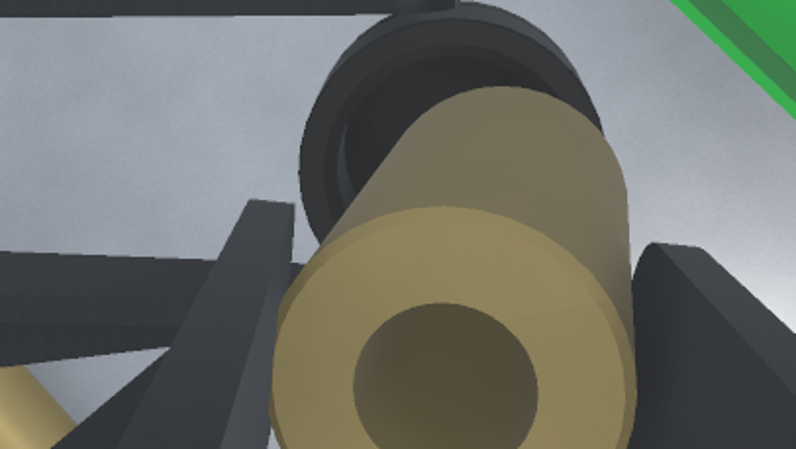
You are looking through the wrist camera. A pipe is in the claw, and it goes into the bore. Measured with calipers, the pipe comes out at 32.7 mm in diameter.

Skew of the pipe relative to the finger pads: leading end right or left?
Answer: Right

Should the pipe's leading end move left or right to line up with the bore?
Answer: Left

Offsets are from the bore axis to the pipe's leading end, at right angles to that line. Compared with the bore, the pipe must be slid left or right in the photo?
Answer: Left

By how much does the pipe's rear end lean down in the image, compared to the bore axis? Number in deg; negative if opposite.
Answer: -0.9

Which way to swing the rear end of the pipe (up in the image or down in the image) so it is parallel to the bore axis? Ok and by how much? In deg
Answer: Down, 0.9°
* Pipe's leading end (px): x=501, y=209
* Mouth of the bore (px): x=451, y=173
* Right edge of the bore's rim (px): x=568, y=175
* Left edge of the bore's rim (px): x=336, y=170
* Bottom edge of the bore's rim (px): x=448, y=283
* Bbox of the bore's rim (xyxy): [337, 58, 567, 282]
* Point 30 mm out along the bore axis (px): x=451, y=222
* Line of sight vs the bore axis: 12.3°
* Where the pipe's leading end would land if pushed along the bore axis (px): x=496, y=168
